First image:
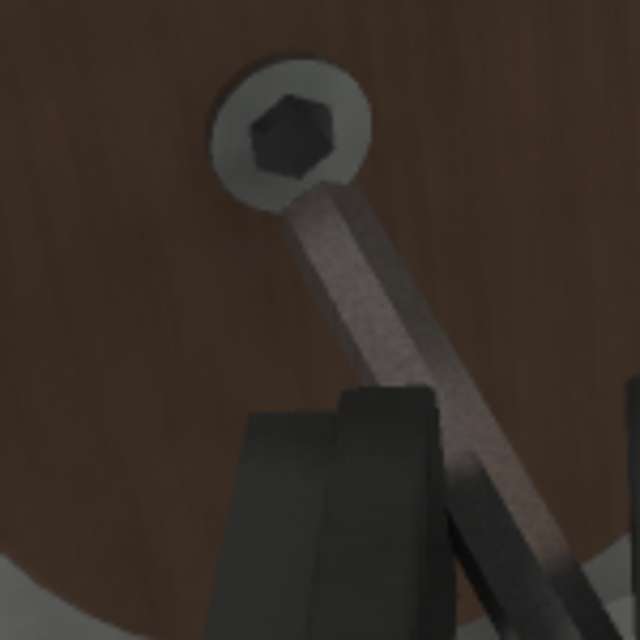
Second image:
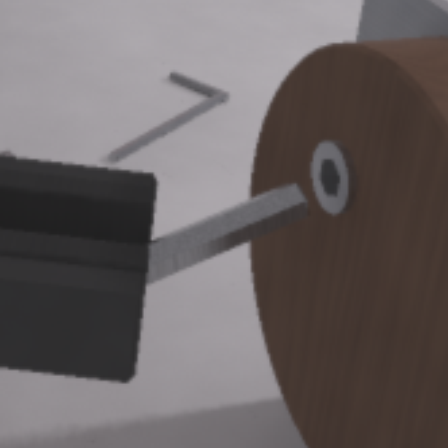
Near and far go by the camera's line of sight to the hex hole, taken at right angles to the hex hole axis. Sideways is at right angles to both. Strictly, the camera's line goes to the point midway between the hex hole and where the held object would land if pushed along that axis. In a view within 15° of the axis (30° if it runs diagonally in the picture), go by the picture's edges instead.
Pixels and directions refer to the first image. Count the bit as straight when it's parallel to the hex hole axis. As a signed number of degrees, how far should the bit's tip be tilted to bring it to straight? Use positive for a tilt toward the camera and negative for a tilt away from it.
-16°
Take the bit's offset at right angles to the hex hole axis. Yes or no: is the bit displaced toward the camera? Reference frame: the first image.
No
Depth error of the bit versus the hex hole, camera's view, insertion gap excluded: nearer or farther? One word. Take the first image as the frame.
farther
